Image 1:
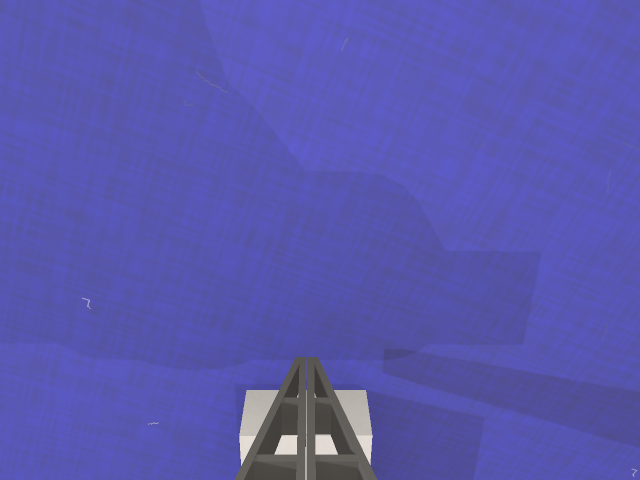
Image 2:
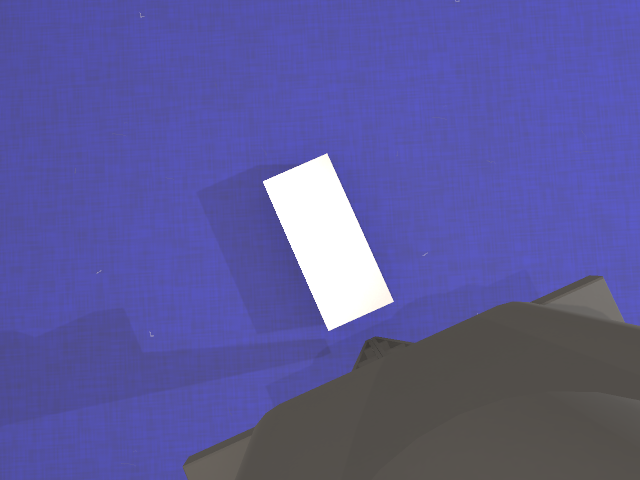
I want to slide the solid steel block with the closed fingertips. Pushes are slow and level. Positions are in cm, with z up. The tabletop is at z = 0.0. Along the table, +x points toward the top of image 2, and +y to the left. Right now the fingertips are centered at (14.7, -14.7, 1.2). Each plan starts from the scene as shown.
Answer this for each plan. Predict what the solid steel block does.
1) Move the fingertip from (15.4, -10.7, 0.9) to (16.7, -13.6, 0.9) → It slides, and turns counterclockwise by about 20° (seen from above).
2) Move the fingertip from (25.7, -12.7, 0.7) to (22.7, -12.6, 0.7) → It slides along with almost no turn.
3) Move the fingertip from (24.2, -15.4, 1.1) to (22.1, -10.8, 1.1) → It slides, and turns counterclockwise by about 30° (seen from above).
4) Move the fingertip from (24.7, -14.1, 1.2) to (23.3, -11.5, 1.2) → It slides, and turns counterclockwise by about 15° (seen from above).
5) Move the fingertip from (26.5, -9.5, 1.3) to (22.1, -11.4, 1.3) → It slides along with almost no turn.
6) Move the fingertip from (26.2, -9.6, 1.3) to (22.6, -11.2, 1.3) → It slides along with almost no turn.
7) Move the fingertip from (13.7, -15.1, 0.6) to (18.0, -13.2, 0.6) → It slides along with almost no turn.
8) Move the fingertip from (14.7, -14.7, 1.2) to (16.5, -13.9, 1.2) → It slides along with almost no turn.
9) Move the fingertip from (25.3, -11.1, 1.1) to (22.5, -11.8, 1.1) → It slides along with almost no turn.
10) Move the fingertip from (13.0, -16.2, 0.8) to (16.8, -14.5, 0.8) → It slides along with almost no turn.
